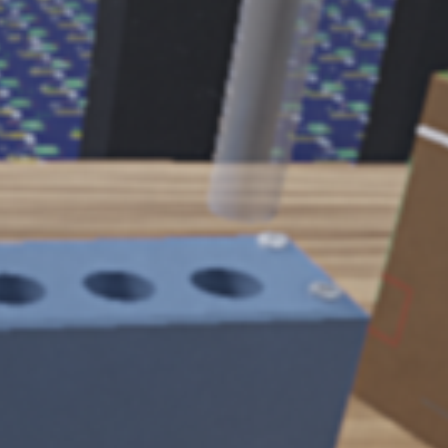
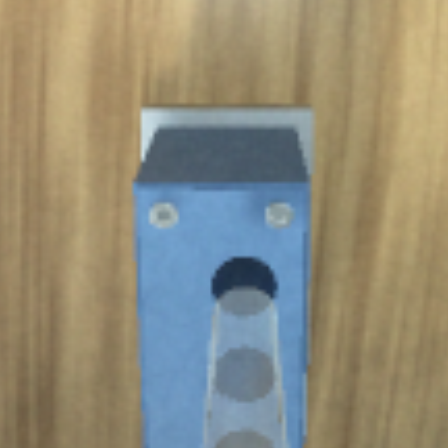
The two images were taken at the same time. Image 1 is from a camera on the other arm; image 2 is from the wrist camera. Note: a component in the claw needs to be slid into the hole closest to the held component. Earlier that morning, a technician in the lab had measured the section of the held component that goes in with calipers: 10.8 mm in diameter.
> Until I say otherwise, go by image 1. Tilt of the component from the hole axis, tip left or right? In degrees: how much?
0°

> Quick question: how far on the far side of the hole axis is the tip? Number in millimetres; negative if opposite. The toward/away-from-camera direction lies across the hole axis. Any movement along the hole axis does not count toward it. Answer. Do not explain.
0.0

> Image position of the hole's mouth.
(226,282)

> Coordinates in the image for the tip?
(241,211)

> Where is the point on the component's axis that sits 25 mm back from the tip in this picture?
(271,55)

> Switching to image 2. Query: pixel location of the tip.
(244,314)

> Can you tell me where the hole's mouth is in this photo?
(244,286)

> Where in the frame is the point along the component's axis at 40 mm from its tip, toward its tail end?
(244,437)

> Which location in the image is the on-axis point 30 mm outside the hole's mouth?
(243,361)

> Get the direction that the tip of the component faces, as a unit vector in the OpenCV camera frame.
[0.00, -0.11, 0.99]

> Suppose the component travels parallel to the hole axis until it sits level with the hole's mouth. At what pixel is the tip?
(244,286)

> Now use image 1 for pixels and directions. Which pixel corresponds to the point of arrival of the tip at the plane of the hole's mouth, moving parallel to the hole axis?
(227,283)

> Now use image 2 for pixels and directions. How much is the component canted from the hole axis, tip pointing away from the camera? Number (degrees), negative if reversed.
0
